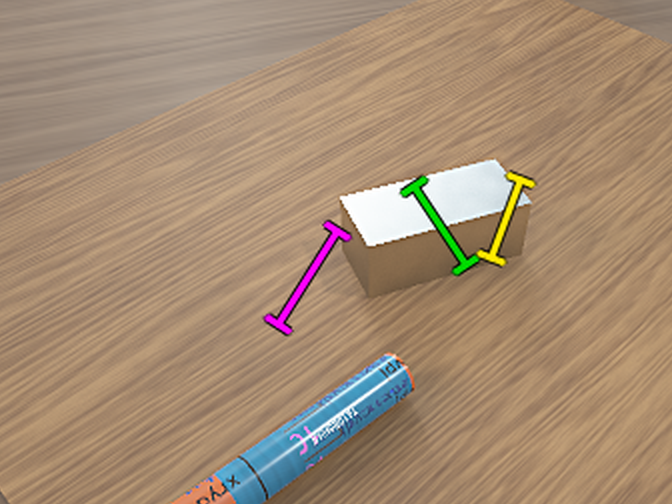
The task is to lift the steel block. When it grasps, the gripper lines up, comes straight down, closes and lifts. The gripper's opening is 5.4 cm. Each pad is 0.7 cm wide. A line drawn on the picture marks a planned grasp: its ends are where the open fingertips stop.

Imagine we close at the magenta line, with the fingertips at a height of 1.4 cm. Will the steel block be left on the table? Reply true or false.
true
